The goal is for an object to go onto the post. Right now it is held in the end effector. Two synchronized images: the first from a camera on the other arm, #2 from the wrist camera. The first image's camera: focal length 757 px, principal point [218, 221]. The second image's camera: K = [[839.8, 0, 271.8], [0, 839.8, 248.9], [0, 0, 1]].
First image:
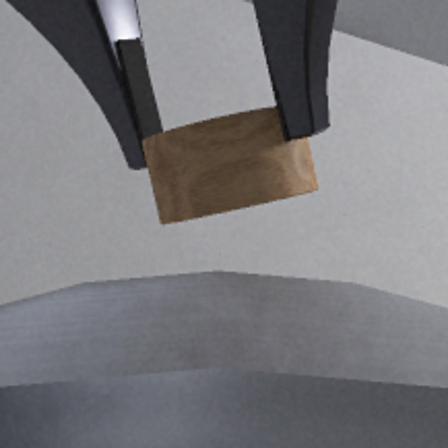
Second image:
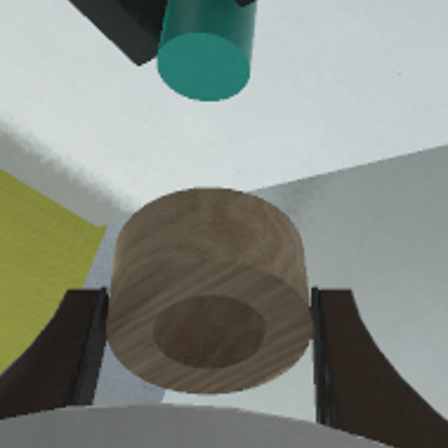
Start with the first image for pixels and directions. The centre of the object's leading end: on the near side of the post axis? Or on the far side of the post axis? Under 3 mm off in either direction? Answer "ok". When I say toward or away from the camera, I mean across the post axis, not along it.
Far side
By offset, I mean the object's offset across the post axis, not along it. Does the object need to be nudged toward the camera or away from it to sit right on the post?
Toward it
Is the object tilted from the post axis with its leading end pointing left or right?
Right
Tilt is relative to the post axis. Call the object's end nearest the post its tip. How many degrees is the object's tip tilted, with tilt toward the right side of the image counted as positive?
12°
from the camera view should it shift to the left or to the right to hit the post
to the left
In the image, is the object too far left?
No
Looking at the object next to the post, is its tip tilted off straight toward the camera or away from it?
Its tip is tilted off away from the camera.
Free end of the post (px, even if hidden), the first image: [218, 383]
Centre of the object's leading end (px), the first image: [239, 207]
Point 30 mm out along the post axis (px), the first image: [218, 209]
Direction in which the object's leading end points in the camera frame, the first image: [0.22, 0.98, 0.03]
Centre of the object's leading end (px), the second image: [209, 258]
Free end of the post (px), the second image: [203, 68]
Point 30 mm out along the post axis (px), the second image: [183, 209]
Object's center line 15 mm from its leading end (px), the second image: [210, 328]
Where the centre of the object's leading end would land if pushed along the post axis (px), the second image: [226, 114]
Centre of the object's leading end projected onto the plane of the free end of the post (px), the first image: [239, 375]
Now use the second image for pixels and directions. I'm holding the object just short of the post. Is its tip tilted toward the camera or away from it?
Away from the camera.
